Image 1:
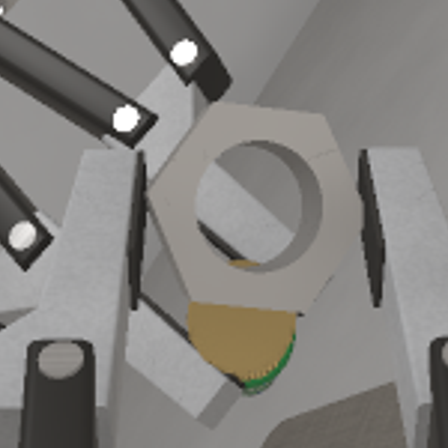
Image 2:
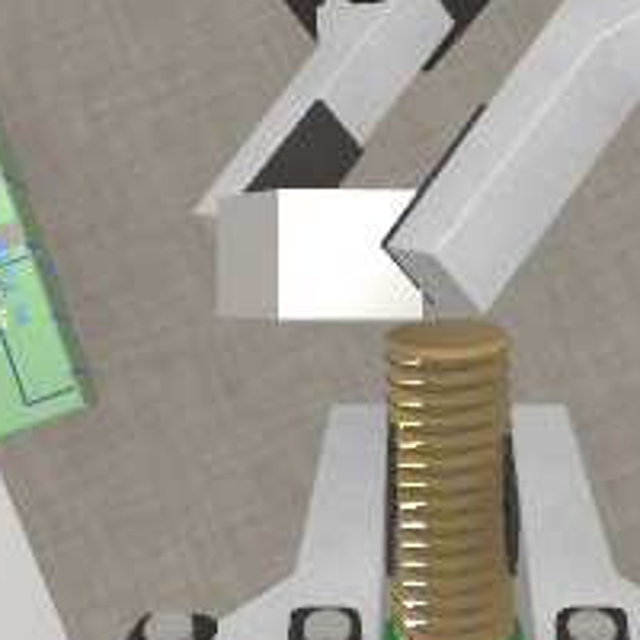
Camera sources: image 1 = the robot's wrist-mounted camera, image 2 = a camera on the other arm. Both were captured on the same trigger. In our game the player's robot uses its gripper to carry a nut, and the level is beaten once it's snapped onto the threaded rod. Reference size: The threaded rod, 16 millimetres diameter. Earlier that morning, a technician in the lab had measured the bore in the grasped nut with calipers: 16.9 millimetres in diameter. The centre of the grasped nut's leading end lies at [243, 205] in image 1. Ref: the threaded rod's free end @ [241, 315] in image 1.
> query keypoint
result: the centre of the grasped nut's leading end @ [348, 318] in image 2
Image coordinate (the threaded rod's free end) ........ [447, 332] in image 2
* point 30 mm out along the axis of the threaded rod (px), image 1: [240, 294]
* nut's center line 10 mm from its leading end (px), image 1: [255, 205]
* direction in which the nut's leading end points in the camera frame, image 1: [-0.15, 0.20, 0.97]
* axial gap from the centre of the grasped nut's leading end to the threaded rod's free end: 4.5 mm
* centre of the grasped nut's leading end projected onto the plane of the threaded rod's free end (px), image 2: [349, 356]
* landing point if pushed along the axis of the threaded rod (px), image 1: [244, 210]

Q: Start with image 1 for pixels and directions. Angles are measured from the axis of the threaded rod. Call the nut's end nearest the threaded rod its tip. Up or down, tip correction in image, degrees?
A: Down 10°

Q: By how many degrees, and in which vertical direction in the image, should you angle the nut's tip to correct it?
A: 10° down

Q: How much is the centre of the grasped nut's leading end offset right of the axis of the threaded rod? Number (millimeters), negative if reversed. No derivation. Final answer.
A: 0.3

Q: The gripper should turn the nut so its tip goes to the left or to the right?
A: So the tip goes to the right.

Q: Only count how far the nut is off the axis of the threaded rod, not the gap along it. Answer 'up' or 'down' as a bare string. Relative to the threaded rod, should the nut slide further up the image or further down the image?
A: down

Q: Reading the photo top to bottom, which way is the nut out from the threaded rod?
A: Toward the top

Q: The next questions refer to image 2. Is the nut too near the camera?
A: Yes
